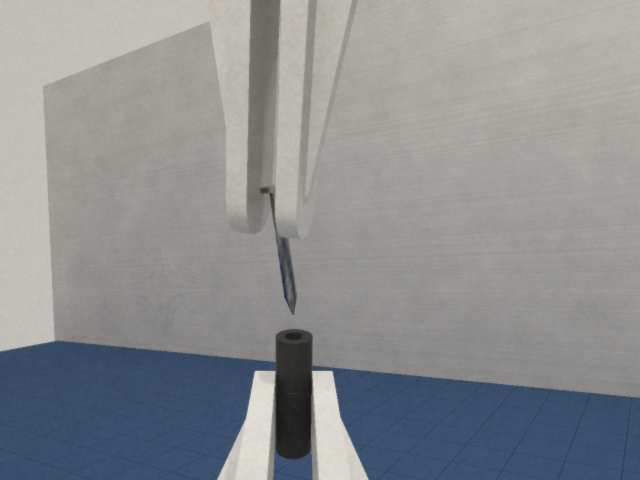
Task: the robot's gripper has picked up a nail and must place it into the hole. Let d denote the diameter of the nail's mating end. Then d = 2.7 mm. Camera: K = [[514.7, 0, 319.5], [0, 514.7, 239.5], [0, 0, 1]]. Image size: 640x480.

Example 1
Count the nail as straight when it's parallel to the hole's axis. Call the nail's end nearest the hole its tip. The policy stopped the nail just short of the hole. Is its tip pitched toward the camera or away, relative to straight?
Its tip is pitched toward the camera.
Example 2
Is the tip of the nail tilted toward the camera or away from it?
toward
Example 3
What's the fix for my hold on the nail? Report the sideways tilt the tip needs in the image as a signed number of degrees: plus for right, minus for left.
-8°
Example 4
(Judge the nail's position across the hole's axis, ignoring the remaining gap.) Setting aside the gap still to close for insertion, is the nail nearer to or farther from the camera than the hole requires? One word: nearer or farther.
farther
